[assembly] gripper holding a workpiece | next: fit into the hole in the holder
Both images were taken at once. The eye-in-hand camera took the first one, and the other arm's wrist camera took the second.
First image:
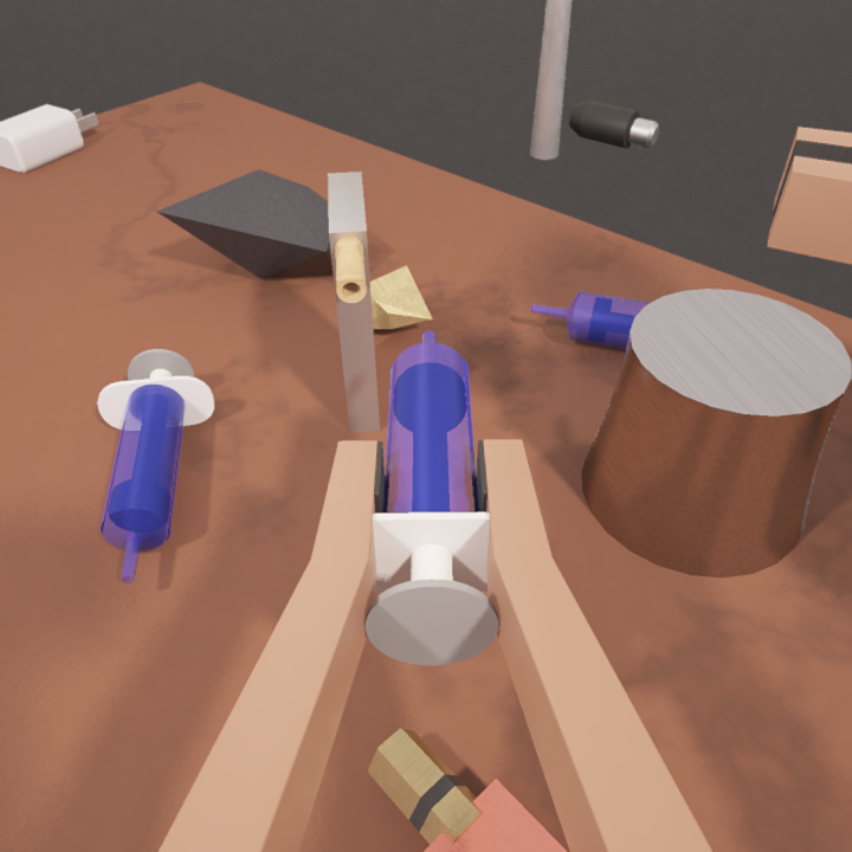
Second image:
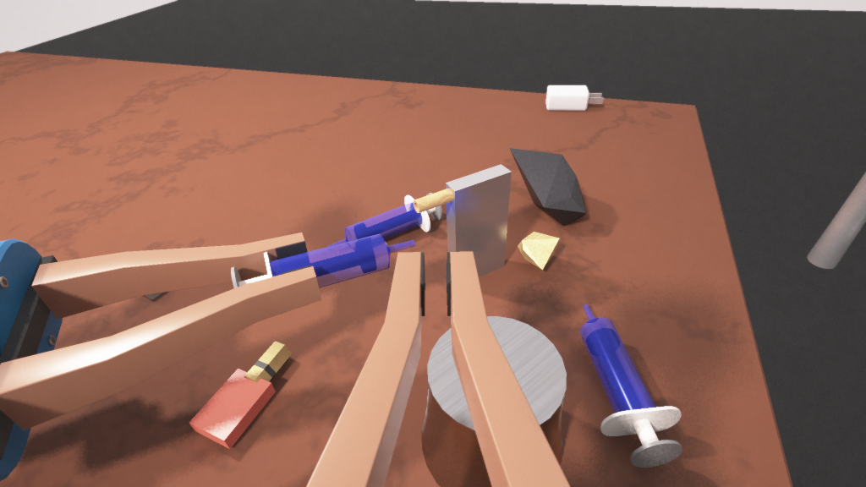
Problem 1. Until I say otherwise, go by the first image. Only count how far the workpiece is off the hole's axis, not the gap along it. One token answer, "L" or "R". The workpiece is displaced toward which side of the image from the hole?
R

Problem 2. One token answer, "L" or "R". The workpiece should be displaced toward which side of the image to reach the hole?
L

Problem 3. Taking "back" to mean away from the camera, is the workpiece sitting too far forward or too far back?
too far back

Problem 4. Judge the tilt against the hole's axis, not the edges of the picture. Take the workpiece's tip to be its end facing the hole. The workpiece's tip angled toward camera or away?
away

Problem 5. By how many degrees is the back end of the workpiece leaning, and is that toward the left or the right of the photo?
6°, toward the left.

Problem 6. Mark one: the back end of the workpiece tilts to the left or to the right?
left

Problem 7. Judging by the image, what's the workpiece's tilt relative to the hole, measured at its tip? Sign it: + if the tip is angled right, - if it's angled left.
6°
